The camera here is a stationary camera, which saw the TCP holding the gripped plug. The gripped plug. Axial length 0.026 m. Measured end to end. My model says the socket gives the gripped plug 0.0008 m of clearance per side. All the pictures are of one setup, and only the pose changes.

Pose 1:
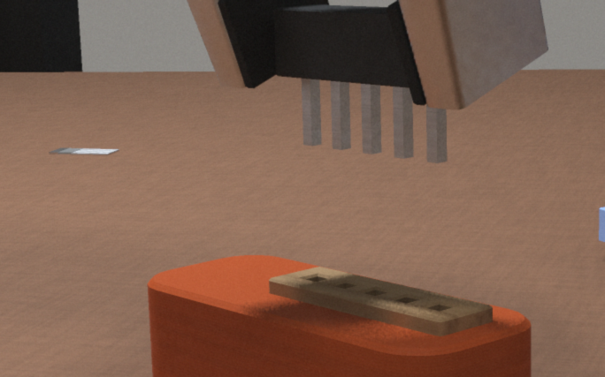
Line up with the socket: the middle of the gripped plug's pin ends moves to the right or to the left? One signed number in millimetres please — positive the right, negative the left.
0
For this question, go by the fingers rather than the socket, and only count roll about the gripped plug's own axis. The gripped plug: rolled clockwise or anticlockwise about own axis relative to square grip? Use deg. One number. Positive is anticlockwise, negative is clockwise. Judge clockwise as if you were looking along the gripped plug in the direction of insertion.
0
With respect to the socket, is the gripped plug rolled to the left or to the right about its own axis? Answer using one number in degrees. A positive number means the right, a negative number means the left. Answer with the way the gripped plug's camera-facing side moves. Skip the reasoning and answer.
0
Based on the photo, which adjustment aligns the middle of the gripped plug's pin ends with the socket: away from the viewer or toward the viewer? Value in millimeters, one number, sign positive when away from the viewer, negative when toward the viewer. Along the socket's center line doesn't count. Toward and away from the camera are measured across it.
0
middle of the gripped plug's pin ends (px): (372, 152)

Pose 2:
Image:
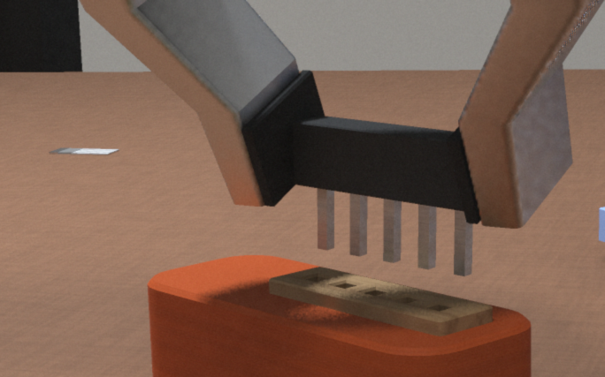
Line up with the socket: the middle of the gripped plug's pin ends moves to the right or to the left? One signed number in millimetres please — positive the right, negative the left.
-3
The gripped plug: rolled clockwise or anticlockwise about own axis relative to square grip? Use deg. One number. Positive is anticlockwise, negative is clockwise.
-5
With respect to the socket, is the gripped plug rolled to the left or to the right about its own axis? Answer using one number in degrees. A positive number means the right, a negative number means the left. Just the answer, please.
+10
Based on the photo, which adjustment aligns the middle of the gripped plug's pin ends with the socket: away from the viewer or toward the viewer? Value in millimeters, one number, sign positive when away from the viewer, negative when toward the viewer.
-15
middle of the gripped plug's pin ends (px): (391, 260)

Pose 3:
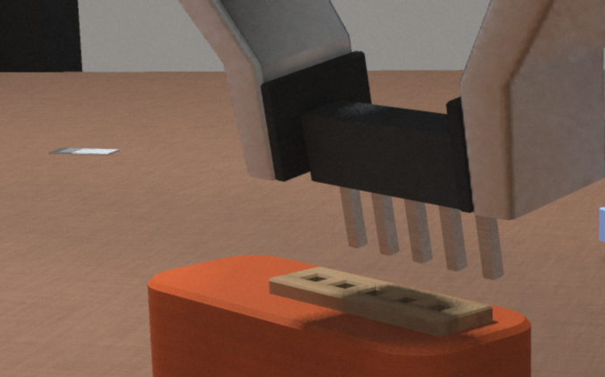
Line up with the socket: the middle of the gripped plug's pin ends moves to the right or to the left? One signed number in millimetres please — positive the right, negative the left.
-8
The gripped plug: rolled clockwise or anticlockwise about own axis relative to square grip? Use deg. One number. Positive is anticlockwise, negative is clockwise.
0
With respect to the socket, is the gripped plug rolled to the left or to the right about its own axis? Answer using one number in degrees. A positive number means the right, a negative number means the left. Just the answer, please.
0
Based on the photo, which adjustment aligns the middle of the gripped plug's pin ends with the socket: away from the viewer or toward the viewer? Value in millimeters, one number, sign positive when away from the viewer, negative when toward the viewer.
+16
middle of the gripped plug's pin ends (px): (422, 260)

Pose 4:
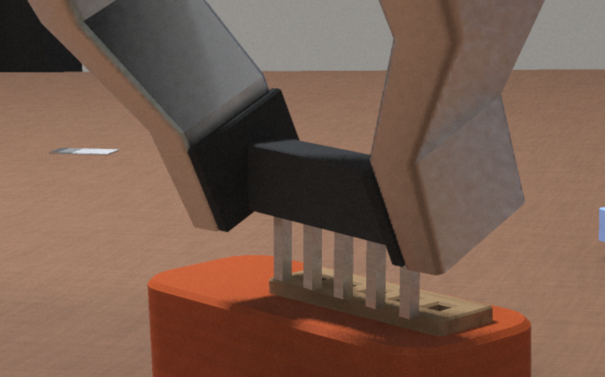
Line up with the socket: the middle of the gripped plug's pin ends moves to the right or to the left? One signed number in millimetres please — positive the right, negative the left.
+6
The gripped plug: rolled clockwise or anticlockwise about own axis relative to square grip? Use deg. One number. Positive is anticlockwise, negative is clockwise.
0
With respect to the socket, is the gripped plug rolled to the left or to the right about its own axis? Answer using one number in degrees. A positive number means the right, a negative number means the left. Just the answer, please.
+2
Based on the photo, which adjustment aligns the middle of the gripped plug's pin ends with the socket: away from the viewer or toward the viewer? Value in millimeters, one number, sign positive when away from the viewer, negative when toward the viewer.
+8
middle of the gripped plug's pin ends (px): (343, 296)

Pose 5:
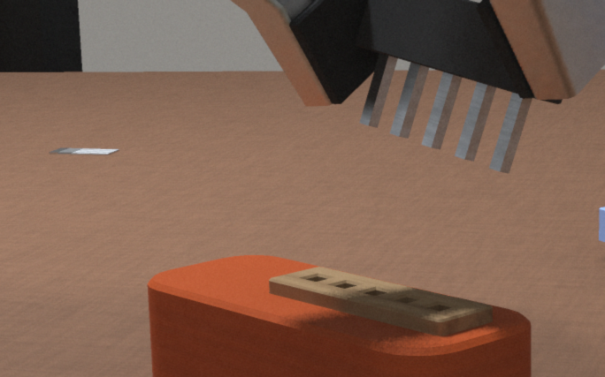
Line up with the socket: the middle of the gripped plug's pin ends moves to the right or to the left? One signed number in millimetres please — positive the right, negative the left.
-10
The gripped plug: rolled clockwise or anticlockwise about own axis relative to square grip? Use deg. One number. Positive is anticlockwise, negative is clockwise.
+3
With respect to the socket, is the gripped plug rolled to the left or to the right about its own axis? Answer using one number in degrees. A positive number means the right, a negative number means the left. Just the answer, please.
0
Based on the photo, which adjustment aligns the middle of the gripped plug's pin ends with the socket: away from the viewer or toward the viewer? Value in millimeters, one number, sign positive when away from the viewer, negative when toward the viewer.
+9
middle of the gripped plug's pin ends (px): (430, 147)

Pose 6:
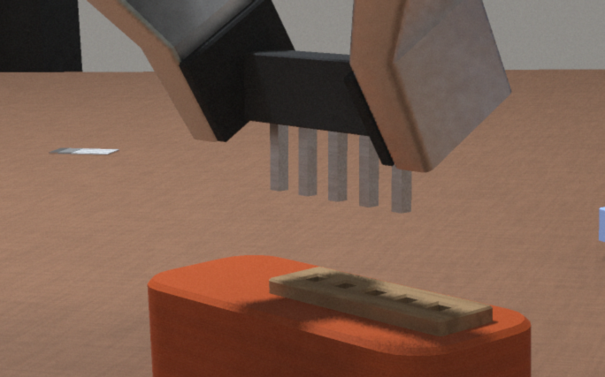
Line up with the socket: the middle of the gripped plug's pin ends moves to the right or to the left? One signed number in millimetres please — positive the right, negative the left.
+6
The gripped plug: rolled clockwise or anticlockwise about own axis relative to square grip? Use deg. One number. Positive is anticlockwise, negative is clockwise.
0
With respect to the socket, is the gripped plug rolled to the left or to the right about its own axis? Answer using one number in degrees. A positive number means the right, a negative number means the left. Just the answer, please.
0
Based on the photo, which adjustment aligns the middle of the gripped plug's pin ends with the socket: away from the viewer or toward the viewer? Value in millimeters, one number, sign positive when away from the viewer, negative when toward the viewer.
+4
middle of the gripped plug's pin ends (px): (337, 200)

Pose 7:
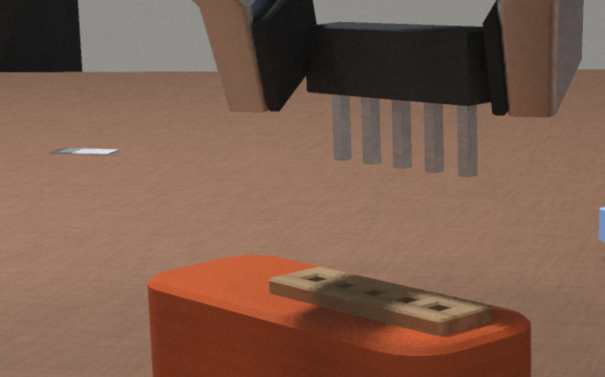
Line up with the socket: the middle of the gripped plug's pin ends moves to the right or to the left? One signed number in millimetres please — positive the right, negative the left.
-5
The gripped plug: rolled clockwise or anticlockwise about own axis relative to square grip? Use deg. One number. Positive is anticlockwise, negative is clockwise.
-27
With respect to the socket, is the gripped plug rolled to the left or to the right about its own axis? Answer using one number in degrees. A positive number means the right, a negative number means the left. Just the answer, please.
0
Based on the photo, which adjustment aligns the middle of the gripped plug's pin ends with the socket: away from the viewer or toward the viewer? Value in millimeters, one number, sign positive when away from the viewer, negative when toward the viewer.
-5
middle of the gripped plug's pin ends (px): (402, 167)
